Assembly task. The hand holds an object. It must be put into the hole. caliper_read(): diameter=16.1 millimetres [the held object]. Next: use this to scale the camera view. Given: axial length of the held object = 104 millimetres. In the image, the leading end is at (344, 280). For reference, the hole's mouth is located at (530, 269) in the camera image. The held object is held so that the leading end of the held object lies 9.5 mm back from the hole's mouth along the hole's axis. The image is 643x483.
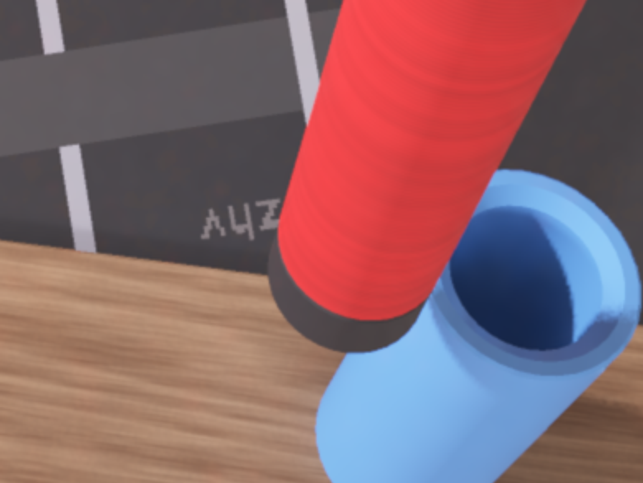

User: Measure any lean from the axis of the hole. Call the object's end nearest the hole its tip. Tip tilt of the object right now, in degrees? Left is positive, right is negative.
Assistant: -2°
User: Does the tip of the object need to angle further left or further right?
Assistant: Further left
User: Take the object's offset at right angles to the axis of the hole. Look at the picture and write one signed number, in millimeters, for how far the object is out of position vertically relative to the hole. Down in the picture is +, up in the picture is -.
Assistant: +5 mm
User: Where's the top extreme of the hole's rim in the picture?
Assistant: (515, 198)
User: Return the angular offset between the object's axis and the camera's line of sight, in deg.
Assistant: 24°
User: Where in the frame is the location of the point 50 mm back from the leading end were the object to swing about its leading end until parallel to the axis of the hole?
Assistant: (469, 39)
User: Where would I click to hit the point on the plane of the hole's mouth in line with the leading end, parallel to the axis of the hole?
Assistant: (327, 313)
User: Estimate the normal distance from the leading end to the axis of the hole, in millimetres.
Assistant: 24 mm
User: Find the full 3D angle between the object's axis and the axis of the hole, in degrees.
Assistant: 2°
